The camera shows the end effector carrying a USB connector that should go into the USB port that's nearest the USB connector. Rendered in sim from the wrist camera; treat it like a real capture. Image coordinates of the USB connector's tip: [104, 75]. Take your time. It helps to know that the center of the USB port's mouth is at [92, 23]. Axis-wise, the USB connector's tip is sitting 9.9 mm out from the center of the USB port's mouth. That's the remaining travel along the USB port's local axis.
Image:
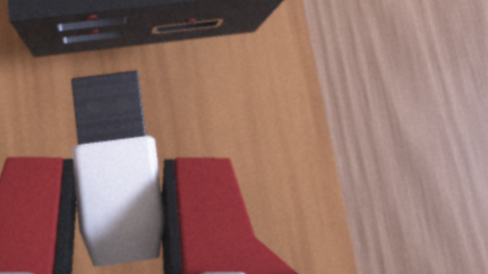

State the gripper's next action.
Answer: Shift the USB connector 1 mm left. Then guide it straight in.
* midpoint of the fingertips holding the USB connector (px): [118, 183]
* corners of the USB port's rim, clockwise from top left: [57, 24], [126, 16], [125, 23], [59, 30]
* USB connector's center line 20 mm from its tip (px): [117, 188]
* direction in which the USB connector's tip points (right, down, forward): [-0.13, -0.97, 0.22]
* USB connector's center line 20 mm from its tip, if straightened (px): [117, 188]
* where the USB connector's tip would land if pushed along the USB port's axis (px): [98, 23]
